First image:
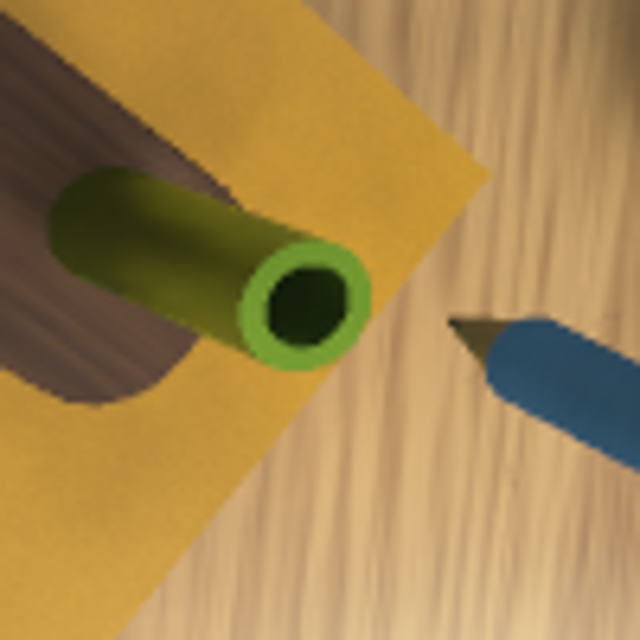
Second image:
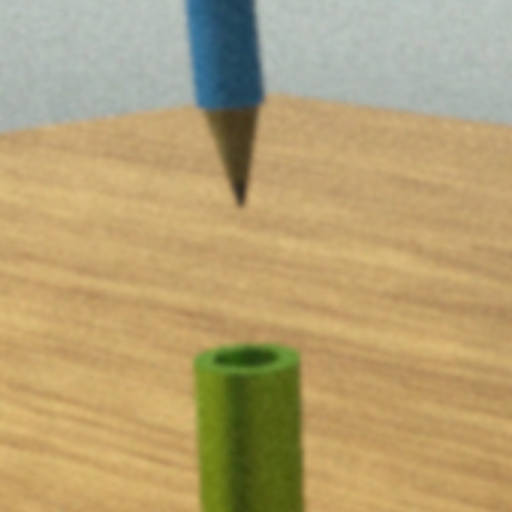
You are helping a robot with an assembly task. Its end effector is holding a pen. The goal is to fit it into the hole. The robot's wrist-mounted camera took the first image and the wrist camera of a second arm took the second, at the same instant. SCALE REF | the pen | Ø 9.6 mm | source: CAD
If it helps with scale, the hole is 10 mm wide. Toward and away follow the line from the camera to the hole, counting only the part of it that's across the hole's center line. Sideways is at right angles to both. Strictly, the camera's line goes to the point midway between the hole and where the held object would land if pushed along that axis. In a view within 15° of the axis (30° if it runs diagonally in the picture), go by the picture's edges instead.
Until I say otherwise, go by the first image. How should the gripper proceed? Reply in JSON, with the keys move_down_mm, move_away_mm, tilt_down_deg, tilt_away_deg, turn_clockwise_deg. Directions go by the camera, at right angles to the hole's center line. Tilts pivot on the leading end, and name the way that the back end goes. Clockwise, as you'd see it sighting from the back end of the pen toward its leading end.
{"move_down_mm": 4.5, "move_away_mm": -1.8, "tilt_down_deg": -4, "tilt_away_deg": -2, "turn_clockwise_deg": 0}
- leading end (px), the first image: [450, 319]
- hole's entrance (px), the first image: [308, 306]
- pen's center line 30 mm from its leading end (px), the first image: [611, 402]
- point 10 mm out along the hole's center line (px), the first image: [351, 324]
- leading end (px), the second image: [241, 206]
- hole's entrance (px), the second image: [247, 357]
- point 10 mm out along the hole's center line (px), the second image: [244, 294]
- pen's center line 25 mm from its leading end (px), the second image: [223, 33]
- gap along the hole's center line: 24 mm
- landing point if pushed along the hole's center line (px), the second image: [247, 367]
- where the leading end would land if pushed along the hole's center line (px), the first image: [339, 276]
